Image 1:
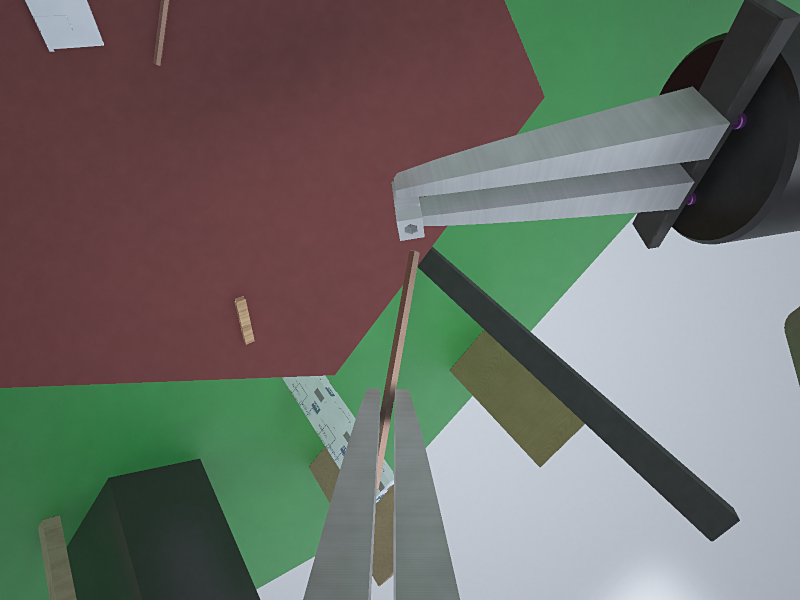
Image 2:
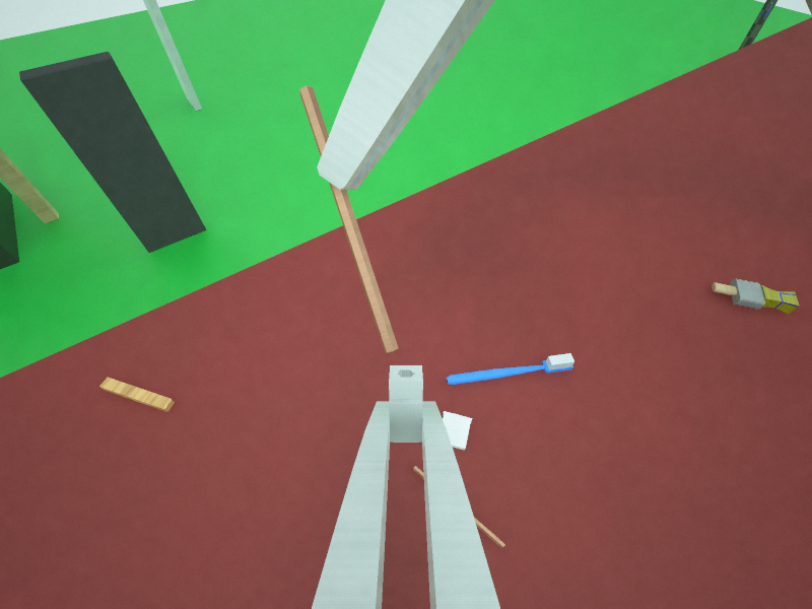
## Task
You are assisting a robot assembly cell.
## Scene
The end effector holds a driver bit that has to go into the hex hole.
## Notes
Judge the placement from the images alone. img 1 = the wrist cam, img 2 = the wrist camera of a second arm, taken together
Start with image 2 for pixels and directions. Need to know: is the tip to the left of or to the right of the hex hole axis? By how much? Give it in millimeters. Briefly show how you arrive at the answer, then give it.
Tip at (391, 351), hex hole at (406, 372)
Gap along the axis ≈ 7.6 mm
Pushed straight in, it lands at (392, 372)
Its miss has a component of 13.7 px to the left
Scale that way ≈ 3.21 px/mm
Offset = 13.7 / 3.21 = 4.3 mm
Answer: left, 4.3 mm

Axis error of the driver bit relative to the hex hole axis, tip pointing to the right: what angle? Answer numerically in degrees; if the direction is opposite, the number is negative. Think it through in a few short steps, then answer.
Tip at (391, 351)
50 mm back along its center line: (340, 193)
If it were straight, that would be at (389, 179)
The difference has a component of 54.2 px to the left
At about 3.57 px/mm, that's 54.2 / 3.57 = 15.2 mm
Its back end leans asin(15.2 / 50) = 18° that way, so its tip points to the right
Answer: 18

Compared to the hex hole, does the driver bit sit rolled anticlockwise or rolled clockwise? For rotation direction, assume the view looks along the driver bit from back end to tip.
clockwise

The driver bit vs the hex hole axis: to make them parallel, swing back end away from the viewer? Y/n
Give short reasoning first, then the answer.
If it were straight, the driver bit would be seen about 63° from end-on
It's seen about 82° from end-on
Its back end leans 82 - 63 = 19° away from the viewer, so its tip points toward the viewer
Answer: no

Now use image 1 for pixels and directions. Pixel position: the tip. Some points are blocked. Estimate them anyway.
(414, 252)

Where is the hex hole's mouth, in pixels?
(411, 229)

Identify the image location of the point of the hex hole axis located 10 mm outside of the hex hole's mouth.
(414, 249)

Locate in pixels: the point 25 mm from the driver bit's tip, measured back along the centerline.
(403, 317)

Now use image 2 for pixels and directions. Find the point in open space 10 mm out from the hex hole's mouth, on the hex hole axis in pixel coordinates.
(406, 344)

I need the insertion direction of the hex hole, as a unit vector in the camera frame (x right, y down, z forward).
[0.00, 0.93, 0.36]

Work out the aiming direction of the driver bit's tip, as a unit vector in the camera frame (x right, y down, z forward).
[0.31, 0.95, 0.04]

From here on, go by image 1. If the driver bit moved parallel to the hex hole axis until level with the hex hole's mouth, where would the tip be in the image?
(412, 237)

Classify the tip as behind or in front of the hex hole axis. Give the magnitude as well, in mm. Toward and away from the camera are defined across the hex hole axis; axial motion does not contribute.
behind, 4.3 mm

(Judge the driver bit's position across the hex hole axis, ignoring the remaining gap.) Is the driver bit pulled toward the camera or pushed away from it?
pushed
